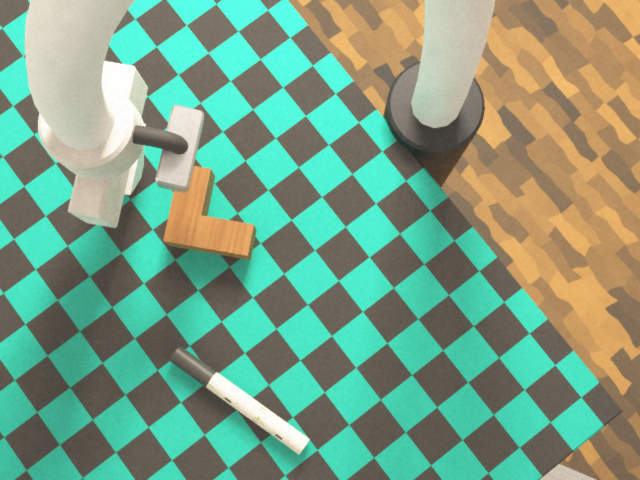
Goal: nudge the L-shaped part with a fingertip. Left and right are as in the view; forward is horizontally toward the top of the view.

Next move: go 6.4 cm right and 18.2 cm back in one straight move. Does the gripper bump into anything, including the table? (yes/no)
yes
